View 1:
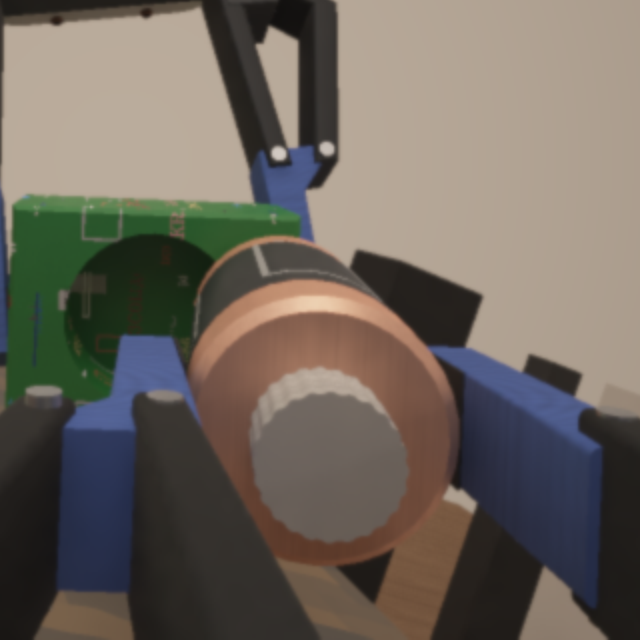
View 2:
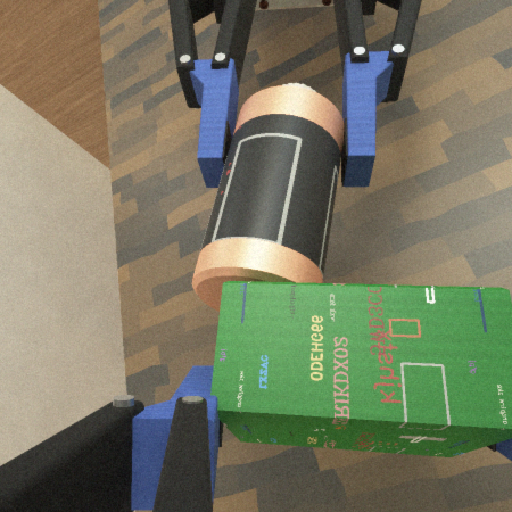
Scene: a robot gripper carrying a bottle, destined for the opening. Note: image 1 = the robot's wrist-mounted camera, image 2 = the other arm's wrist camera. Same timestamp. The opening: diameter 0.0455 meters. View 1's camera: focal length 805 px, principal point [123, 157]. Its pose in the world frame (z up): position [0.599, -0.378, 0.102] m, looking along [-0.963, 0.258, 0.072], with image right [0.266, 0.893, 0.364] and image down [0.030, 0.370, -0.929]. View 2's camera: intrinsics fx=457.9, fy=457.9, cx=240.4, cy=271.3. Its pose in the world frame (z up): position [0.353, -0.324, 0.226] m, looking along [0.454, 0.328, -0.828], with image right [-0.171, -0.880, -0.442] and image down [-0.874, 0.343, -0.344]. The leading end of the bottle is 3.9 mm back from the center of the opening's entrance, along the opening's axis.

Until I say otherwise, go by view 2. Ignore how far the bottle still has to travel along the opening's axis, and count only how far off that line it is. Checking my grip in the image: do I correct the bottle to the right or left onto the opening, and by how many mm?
Right, 32.2 mm
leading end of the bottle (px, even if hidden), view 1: [278, 319]
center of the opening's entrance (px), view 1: [151, 320]
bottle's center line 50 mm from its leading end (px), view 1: [299, 378]
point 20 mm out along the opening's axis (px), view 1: [155, 340]
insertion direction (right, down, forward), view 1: [-0.01, -0.03, 1.00]
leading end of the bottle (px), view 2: [253, 302]
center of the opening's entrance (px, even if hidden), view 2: [351, 319]
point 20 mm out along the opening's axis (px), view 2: [349, 265]
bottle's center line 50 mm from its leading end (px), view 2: [278, 183]
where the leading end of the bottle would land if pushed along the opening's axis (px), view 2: [252, 313]
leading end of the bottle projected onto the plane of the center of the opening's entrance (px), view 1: [275, 316]
